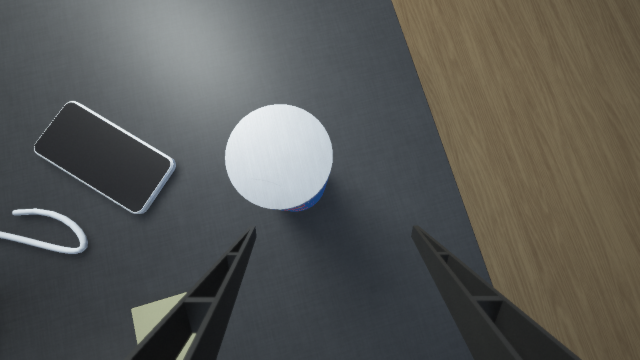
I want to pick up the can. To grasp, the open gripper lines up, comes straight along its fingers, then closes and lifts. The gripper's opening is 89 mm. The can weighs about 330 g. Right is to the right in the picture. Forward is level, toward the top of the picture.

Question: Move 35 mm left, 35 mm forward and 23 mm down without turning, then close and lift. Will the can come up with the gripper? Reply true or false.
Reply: true
